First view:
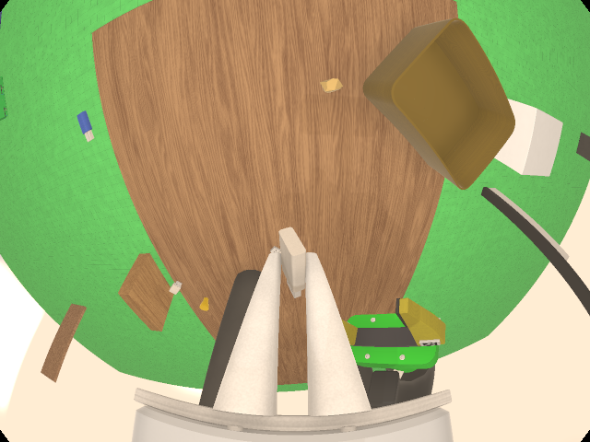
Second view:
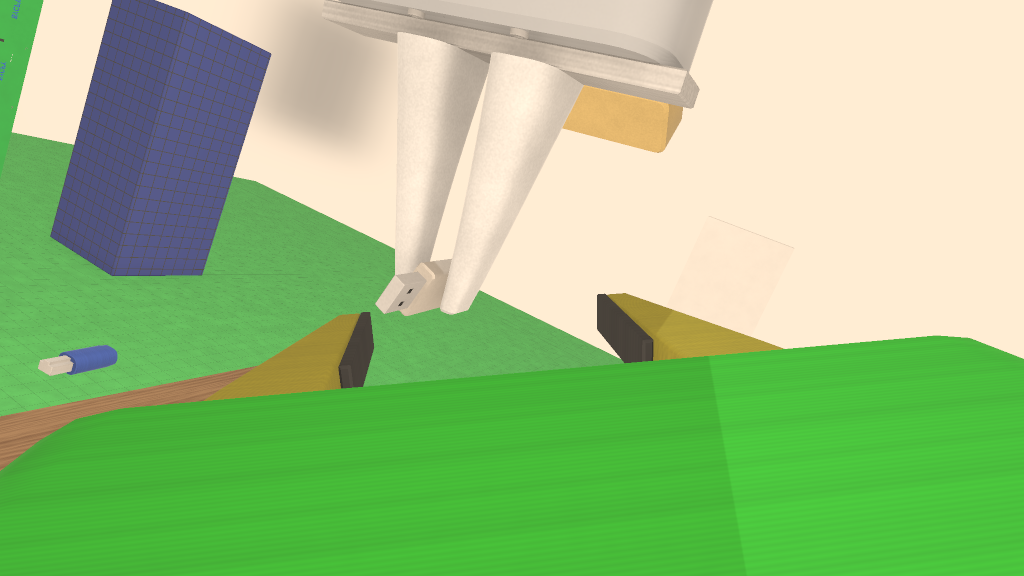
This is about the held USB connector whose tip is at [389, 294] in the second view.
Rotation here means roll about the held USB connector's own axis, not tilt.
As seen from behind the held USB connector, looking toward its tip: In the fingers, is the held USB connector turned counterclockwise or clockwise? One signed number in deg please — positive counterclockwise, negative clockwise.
22.8
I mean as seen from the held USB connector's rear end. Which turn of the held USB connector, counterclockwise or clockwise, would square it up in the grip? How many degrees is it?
22.8° clockwise
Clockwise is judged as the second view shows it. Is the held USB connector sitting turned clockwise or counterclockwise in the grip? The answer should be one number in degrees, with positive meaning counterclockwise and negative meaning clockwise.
-22.8
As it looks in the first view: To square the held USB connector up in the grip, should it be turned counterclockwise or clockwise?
clockwise
